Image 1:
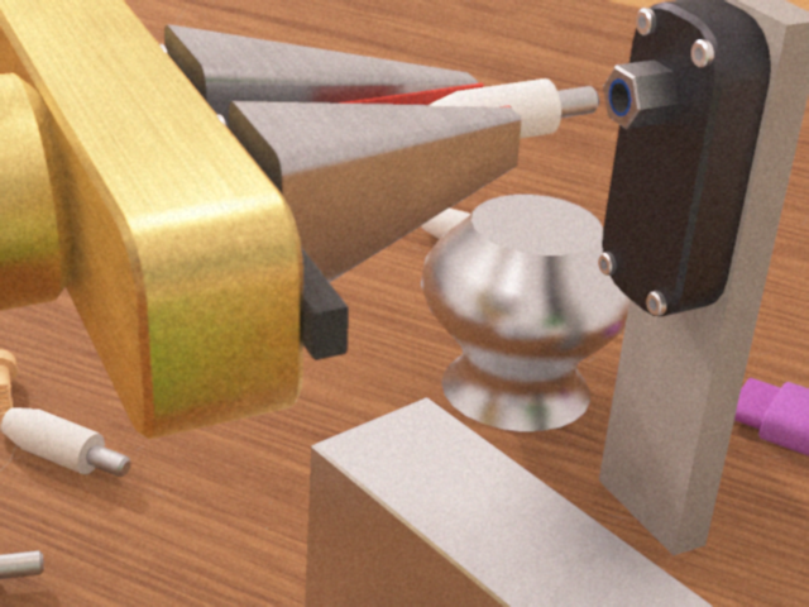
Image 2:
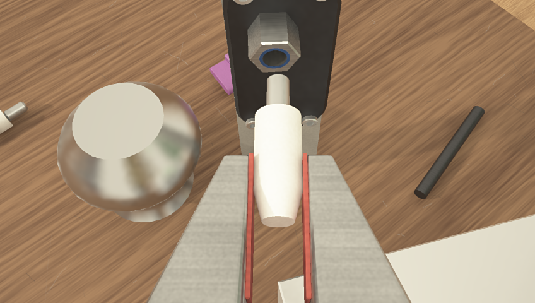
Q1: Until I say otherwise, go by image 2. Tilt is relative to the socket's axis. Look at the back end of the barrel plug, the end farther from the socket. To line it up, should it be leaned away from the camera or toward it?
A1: Toward it
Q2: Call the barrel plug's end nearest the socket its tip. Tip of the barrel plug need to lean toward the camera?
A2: No
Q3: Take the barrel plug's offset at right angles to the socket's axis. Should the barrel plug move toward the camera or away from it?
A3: away
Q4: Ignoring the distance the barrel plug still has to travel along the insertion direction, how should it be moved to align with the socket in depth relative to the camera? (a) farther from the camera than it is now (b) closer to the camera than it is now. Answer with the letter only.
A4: a
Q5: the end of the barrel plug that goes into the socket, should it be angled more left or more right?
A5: left
